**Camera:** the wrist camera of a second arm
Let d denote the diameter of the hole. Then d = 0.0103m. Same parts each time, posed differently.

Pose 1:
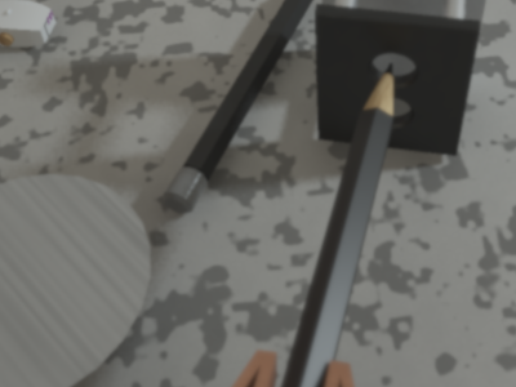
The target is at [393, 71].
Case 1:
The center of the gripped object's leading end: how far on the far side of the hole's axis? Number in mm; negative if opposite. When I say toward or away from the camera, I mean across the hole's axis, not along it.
-2.6

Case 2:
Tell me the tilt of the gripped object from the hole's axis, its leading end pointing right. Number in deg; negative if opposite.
5

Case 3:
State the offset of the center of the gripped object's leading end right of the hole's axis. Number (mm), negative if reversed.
-0.6

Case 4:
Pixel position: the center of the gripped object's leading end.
[391, 64]

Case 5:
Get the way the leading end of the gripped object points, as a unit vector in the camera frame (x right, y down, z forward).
[0.23, -0.68, 0.70]

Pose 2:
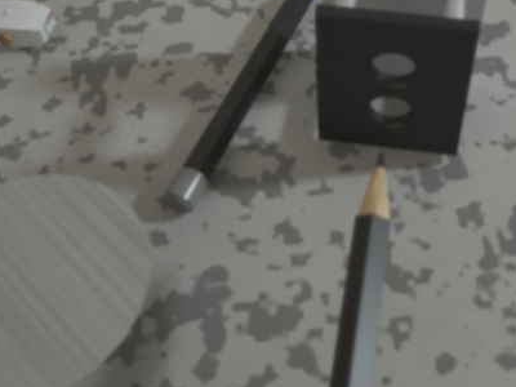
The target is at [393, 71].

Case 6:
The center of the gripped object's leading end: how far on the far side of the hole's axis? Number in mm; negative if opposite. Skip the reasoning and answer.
0.0

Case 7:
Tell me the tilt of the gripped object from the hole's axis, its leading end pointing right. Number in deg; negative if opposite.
0

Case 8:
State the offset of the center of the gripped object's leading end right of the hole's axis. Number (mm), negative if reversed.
0.0

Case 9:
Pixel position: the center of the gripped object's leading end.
[381, 153]

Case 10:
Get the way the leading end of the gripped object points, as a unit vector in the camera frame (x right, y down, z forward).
[0.14, -0.72, 0.68]

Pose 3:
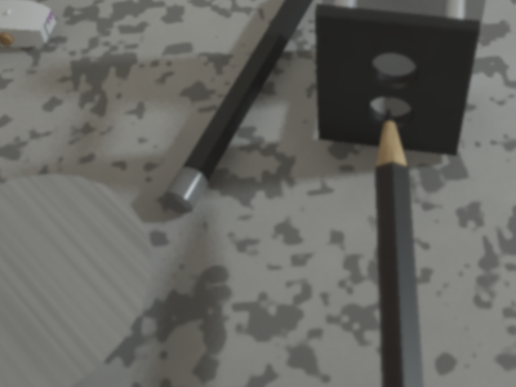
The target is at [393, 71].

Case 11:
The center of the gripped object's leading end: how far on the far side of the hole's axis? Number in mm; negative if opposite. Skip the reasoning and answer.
3.1

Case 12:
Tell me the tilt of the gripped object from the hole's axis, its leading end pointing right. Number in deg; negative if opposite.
-8

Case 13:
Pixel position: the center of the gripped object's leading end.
[388, 110]

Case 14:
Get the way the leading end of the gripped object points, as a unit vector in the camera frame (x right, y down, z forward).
[0.00, -0.72, 0.70]

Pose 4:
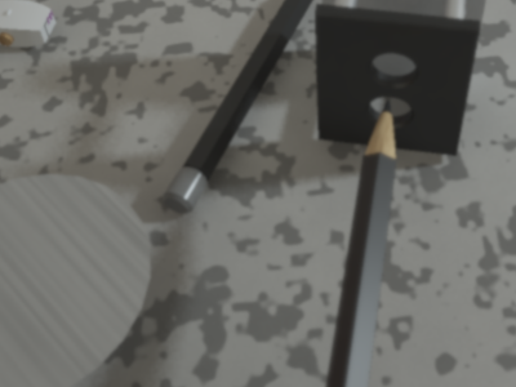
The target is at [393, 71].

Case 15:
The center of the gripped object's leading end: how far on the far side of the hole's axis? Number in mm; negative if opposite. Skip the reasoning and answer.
0.3

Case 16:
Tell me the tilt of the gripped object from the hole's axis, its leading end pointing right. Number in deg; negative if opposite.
0

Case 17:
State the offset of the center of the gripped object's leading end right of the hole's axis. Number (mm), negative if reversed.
-0.2

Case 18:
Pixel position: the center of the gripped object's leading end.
[388, 100]

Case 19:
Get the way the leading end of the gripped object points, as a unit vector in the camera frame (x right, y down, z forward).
[0.15, -0.72, 0.68]

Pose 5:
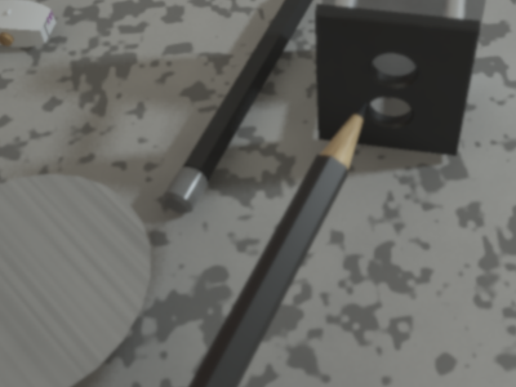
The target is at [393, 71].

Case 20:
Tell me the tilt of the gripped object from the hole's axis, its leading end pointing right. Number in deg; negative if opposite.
17

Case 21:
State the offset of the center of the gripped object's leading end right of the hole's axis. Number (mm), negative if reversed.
-5.0

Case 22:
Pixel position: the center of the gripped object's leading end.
[365, 103]

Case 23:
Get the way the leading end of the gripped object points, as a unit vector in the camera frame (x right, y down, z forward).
[0.43, -0.72, 0.54]

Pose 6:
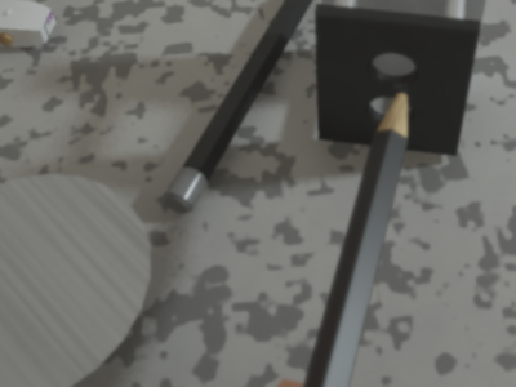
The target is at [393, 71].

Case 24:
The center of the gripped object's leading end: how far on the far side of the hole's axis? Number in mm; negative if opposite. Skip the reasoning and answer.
-1.9

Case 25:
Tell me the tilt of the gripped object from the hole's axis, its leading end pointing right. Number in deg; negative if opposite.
6

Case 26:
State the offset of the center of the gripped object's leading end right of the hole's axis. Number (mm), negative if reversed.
3.0

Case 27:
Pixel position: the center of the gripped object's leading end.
[405, 83]

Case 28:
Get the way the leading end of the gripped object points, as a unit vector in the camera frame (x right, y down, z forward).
[0.24, -0.67, 0.70]

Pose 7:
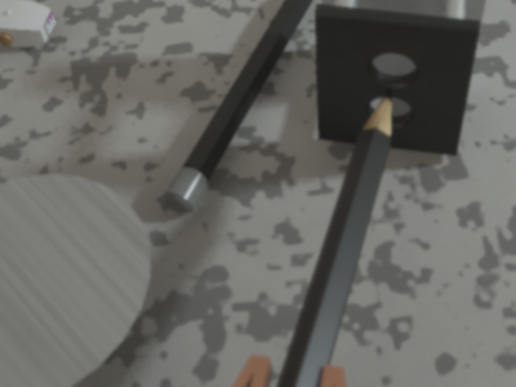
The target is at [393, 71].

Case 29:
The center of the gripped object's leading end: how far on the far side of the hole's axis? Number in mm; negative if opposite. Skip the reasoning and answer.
6.4

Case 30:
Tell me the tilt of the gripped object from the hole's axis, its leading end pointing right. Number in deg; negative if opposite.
6

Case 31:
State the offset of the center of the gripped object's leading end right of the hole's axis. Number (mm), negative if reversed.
-0.1

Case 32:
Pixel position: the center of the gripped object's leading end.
[389, 90]

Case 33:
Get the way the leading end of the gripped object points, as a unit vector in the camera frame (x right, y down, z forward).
[0.24, -0.60, 0.76]

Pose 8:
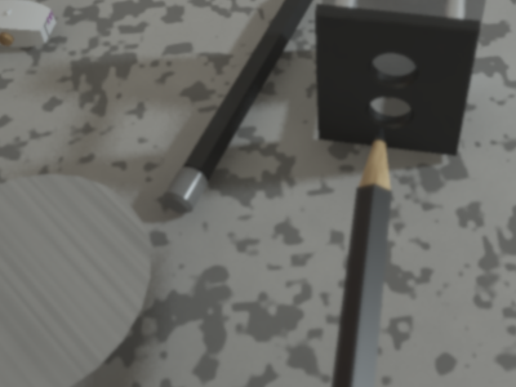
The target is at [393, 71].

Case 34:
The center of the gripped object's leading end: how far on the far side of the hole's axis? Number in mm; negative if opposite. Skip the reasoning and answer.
-1.5

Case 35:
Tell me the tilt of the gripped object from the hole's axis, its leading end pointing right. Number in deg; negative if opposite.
-1

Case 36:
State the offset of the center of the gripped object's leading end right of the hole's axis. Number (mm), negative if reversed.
-0.9

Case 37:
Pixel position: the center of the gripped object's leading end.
[380, 128]

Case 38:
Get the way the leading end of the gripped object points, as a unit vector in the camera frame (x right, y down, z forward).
[0.12, -0.70, 0.70]
